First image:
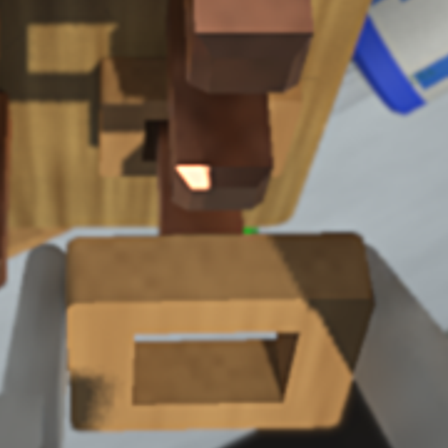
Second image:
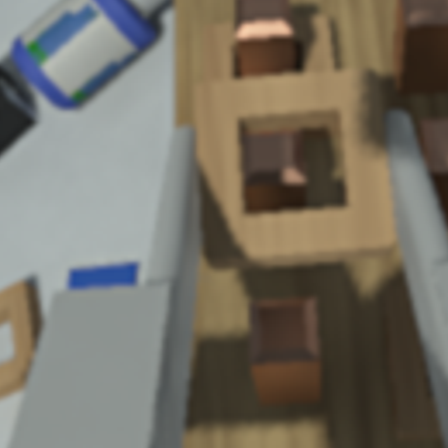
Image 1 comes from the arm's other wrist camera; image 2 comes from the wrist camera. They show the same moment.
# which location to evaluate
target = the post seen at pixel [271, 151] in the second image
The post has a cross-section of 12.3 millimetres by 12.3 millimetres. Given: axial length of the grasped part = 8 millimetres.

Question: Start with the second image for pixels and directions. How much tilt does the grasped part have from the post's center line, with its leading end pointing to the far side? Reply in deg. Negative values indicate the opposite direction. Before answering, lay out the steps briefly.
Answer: If it were straight, the grasped part would be seen about 29° from end-on
It's seen about 18° from end-on
Its tail end leans 29 - 18 = 11° to the near side, so its leading end points to the far side
Answer: +11
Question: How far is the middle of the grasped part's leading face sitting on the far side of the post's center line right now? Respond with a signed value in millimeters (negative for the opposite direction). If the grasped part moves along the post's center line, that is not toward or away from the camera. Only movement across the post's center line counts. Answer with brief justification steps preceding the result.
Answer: The second image: leading end at [294, 175], post at [271, 151]
The first image: leading end at [206, 304], post at [222, 199]
Let g be the gap along the axis, d the offset away from the second image's camera, and s the offset to the right in the second image
s ≈ 3.6 mm
In the second image it looks -4.5 mm out along the axis: 0.51 g + 0.86 d - 0.02 s = -4.5
In the first image it looks 11.4 mm out along the axis: 0.94 g + 0.35 d - 0.03 s = 11.4
Solving: g = 18.2 mm, d = -15.9 mm
Answer: -15.9
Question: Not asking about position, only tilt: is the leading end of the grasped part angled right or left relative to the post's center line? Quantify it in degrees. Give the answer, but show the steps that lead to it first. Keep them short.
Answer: Leading end at [294, 175]
10 mm back along its center line: [291, 156]
If it were straight, that would be at [291, 145]
The difference has a component of 1.5 px left
At about 6.24 px/mm, that's 1.5 / 6.24 = 0.2 mm
Its tail end leans asin(0.2 / 10) = 1° that way, so its leading end points right
Answer: right, 1°
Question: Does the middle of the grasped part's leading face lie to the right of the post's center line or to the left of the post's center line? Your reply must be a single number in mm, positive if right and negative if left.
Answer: +3.6
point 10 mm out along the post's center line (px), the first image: [226, 276]
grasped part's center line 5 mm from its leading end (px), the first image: [210, 347]
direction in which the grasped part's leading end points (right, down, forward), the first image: [-0.02, -0.72, 0.70]
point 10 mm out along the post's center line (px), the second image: [268, 124]
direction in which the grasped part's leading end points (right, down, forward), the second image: [0.10, 0.24, 0.96]
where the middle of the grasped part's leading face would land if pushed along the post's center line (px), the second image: [297, 223]
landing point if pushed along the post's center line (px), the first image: [199, 150]
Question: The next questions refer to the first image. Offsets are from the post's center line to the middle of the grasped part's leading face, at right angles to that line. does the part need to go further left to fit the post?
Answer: no
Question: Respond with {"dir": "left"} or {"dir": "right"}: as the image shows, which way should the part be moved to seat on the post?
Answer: {"dir": "right"}
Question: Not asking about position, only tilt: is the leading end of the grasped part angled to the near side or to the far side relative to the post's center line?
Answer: far side
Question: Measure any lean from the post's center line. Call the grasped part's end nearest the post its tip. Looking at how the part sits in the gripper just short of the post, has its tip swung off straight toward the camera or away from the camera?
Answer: Its tip has swung 11° away from the camera.
